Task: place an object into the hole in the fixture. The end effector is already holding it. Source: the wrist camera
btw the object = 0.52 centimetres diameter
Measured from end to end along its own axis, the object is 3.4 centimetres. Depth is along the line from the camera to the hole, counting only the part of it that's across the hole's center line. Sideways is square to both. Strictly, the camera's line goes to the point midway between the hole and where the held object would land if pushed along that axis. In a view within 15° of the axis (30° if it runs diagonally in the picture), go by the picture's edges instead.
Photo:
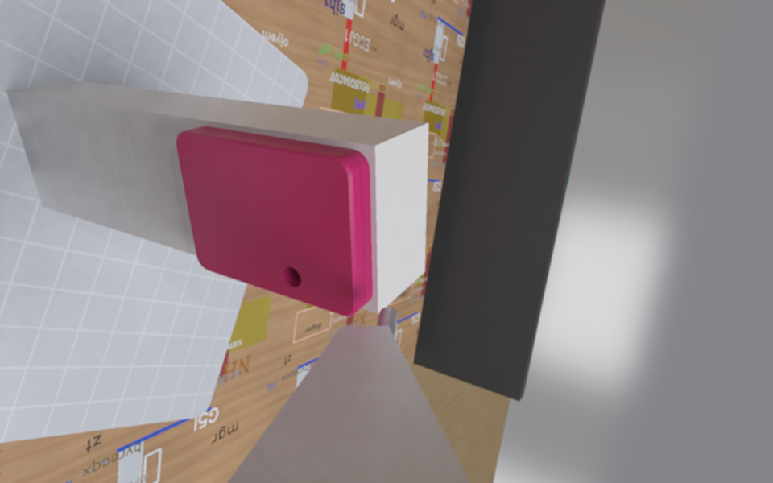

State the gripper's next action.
Tilt the object's back end 18 degrees up in the image and 18 degrees away from the camera, pivoting on its tip. Move the object 25.5 mm up in the image and 23.9 mm away from the camera. Then slide it straight in.
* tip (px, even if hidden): (388, 313)
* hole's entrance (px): (292, 277)
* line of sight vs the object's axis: 34 degrees
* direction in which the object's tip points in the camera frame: [0.09, -0.44, 0.89]
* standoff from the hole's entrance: 1.1 mm
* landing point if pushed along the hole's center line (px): (390, 311)
